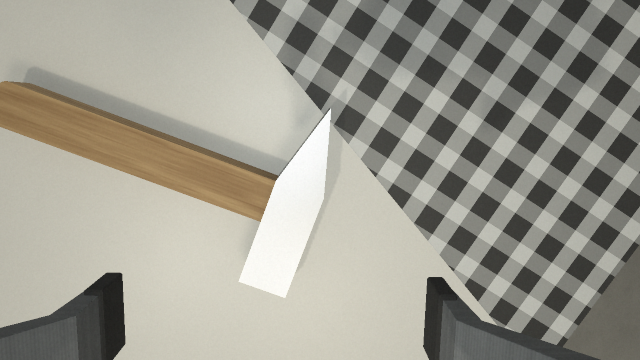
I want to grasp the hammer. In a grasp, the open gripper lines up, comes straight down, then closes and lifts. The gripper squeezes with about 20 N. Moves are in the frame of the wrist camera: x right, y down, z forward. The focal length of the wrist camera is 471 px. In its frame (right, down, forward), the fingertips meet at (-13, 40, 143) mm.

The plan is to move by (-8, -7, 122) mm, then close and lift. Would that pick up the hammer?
Yes.

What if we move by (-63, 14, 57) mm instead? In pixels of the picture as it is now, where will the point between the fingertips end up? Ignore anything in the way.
(140, 306)

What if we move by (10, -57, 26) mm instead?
(311, 130)
